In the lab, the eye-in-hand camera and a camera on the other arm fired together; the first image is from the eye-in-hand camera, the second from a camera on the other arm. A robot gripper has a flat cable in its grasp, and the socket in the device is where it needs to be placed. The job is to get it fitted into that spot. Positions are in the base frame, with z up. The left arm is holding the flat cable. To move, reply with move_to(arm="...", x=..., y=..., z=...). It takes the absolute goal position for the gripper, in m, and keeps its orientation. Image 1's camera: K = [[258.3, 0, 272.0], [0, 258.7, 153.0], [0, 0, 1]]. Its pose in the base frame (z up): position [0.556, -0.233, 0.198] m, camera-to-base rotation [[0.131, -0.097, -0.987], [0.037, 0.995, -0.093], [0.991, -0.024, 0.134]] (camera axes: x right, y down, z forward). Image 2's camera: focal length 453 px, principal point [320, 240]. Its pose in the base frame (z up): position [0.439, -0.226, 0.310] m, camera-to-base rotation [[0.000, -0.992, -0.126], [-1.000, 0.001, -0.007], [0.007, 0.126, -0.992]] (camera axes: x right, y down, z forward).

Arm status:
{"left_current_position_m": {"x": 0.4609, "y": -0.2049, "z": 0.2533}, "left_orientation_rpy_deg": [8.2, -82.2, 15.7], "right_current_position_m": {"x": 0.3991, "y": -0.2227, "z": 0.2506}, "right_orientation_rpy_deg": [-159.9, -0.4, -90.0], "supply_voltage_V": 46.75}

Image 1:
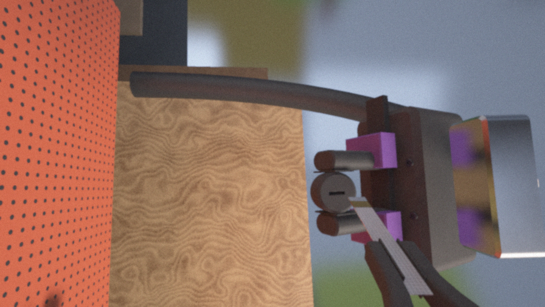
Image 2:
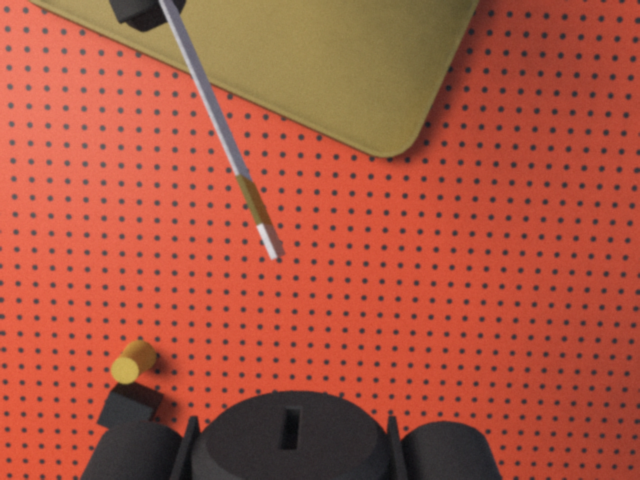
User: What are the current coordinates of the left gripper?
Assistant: {"x": 0.4609, "y": -0.2049, "z": 0.2533}
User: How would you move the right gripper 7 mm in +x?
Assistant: move_to(arm="right", x=0.4061, y=-0.2227, z=0.2506)
